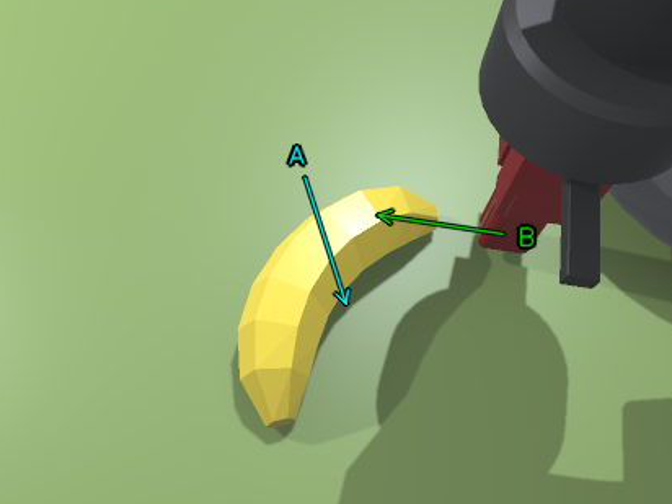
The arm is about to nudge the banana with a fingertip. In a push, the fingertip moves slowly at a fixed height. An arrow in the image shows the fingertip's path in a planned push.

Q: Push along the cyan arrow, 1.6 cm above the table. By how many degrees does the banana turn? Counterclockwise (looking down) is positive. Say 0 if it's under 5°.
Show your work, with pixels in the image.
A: The push goes from [304, 177] to [345, 303].
In the image, it goes mostly down.
The center of mass is at [322, 277].
The push's line passes right of the center of mass.
Pushing down, right of the center of mass, turns it clockwise.
Answer: -33
